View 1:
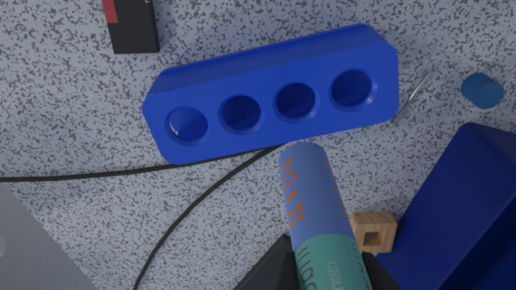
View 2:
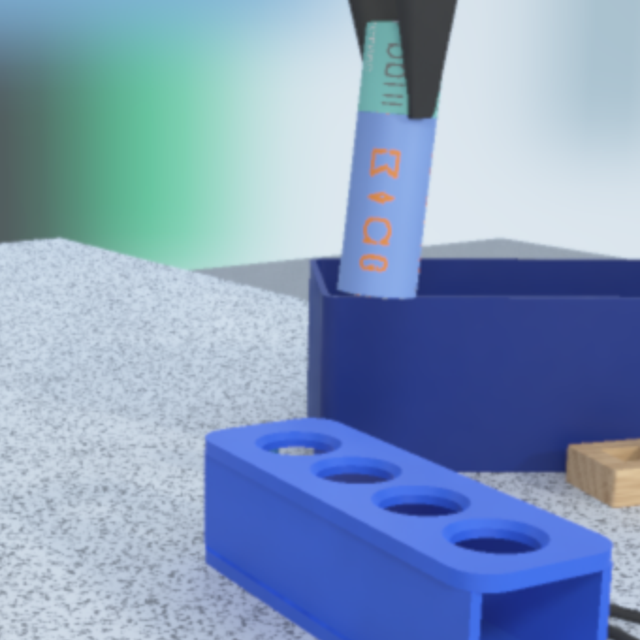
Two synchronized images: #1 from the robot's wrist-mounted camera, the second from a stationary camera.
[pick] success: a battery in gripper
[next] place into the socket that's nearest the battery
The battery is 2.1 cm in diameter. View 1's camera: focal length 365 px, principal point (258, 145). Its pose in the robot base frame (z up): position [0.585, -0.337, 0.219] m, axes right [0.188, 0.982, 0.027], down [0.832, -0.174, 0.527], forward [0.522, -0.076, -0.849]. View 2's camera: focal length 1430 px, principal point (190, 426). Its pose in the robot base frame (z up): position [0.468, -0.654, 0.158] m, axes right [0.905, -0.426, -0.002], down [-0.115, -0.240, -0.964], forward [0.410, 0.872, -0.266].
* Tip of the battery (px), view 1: (302, 160)
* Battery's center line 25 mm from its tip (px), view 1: (313, 203)
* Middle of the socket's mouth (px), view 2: (355, 469)
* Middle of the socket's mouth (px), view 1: (296, 103)
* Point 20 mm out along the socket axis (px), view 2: (357, 400)
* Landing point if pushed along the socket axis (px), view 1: (290, 108)
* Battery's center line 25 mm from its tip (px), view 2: (387, 200)
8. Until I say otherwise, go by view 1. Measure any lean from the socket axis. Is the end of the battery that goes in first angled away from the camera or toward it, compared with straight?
toward
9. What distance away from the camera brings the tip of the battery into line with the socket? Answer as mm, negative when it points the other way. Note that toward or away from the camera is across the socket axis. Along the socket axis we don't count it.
-2.3
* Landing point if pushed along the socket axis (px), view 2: (370, 472)
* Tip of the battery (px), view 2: (376, 293)
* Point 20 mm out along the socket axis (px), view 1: (301, 120)
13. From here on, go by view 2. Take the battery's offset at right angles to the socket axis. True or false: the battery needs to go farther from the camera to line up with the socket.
True
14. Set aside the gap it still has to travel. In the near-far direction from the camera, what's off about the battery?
It's too near the camera.
